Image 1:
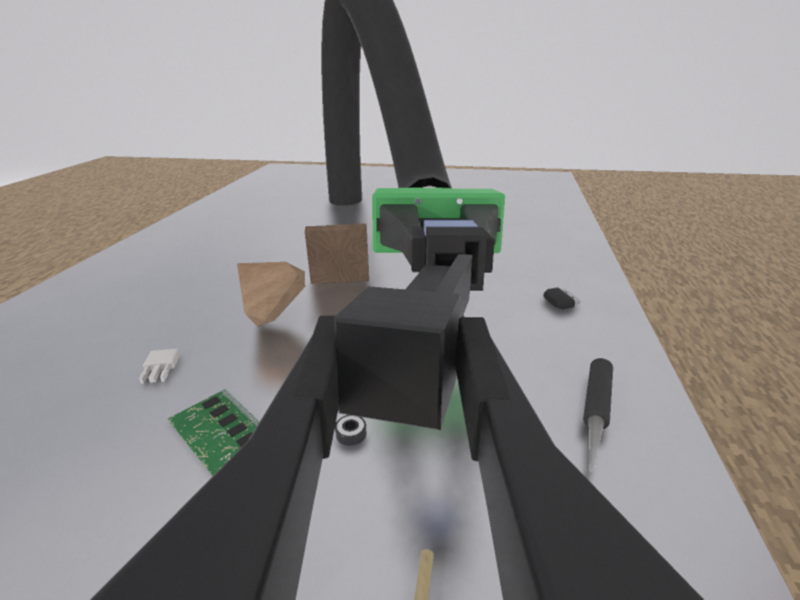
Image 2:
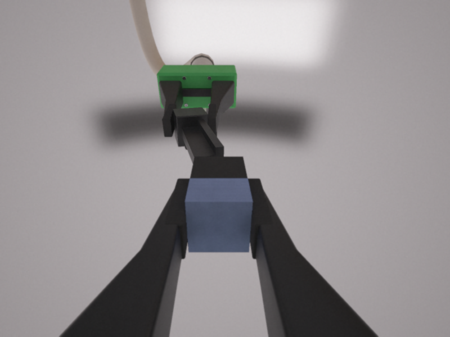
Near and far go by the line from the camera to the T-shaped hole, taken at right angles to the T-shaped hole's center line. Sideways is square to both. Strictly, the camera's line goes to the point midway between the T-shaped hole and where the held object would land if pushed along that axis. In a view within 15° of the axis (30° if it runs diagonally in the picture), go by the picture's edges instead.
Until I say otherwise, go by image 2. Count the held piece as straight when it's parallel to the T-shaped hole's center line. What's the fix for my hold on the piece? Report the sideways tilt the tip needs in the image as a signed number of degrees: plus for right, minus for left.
-14.7°

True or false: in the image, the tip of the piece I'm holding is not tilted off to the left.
True

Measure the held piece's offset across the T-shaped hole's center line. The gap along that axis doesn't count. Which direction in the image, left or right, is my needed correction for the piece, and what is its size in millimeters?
Right, 7.0 mm

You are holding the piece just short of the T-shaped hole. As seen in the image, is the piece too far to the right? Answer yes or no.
No

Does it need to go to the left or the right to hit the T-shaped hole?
right
